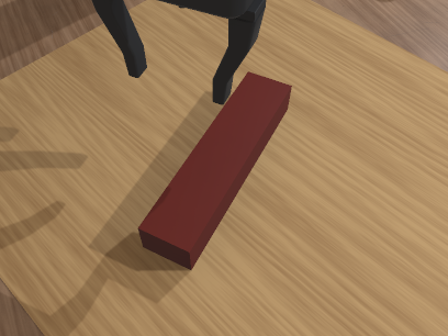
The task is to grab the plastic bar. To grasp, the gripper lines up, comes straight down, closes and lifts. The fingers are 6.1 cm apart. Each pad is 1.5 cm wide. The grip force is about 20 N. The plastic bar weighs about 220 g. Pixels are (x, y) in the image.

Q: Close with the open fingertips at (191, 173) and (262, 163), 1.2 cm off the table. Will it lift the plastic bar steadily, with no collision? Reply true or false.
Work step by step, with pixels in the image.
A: Way in: a finger hits the plastic bar at (181, 168).
Answer: false
